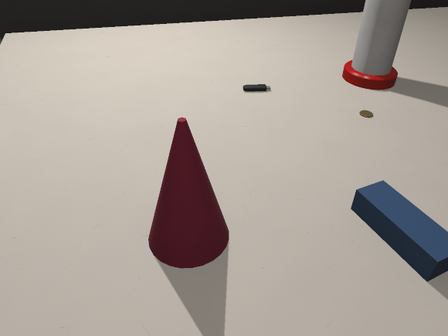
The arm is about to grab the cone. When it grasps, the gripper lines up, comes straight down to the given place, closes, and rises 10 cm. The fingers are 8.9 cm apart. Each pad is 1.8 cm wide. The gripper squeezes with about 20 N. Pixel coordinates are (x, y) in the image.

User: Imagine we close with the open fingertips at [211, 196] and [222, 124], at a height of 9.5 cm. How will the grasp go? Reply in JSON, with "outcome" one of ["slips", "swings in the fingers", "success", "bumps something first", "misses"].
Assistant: {"outcome": "misses"}
